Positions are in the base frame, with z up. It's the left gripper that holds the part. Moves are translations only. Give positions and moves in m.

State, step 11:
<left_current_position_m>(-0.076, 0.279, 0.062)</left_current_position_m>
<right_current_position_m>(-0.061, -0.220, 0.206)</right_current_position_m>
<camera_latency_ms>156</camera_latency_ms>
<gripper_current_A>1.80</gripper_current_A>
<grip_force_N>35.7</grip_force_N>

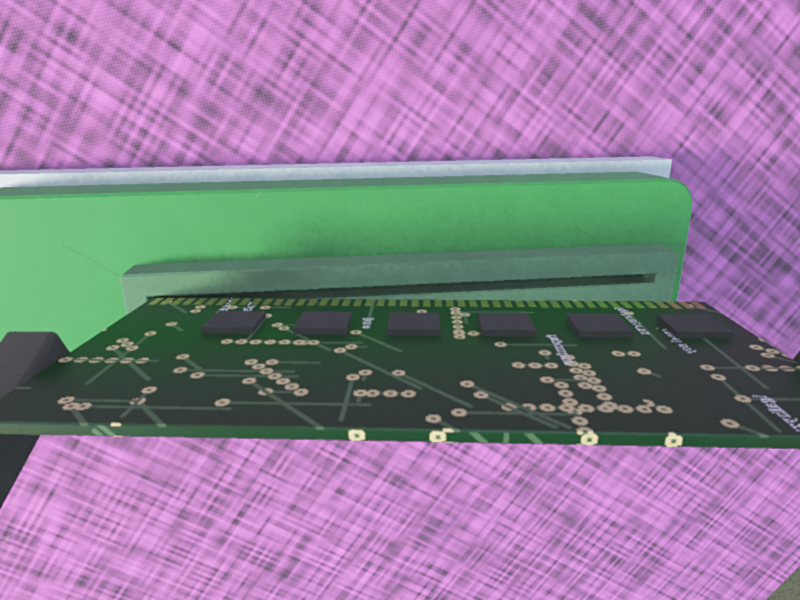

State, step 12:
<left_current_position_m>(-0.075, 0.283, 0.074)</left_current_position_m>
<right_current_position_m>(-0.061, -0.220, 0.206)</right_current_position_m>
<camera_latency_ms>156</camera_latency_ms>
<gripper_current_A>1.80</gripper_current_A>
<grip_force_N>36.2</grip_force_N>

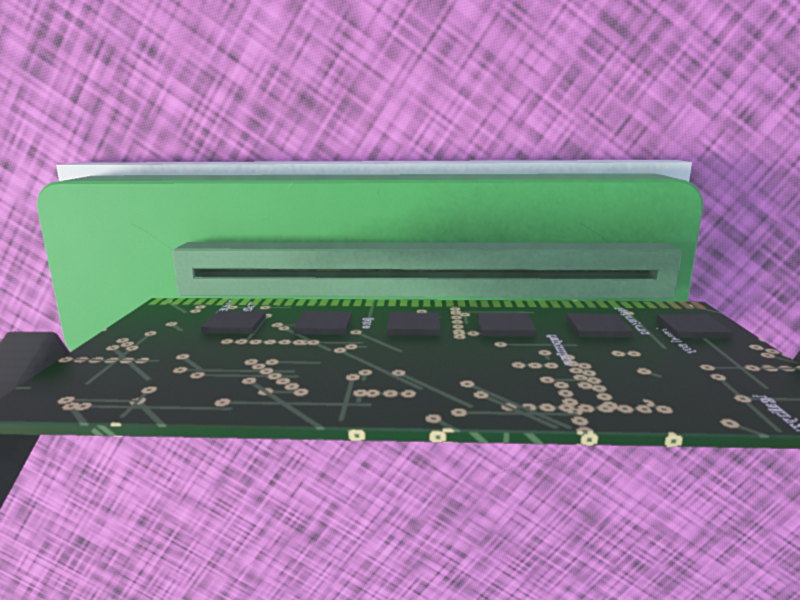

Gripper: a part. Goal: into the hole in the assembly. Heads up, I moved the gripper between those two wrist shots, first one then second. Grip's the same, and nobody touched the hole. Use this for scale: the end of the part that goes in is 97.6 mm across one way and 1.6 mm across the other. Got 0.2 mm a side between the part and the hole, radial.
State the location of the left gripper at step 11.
(-0.076, 0.279, 0.062)
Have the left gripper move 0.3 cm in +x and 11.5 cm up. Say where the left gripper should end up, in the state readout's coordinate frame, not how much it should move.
(-0.072, 0.283, 0.189)
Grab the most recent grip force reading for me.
36.2 N
